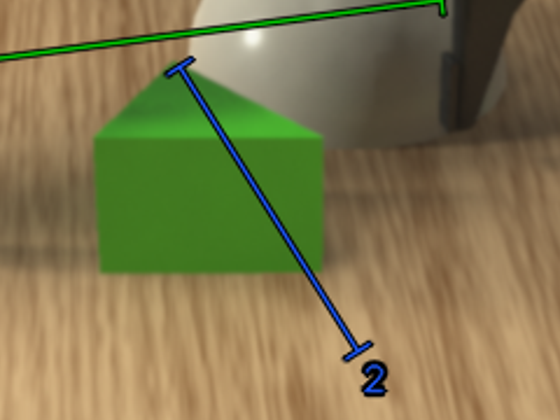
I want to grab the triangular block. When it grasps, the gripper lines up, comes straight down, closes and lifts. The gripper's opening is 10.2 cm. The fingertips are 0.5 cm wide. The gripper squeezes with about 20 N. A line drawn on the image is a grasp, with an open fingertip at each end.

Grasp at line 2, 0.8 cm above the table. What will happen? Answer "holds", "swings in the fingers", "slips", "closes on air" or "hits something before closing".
holds
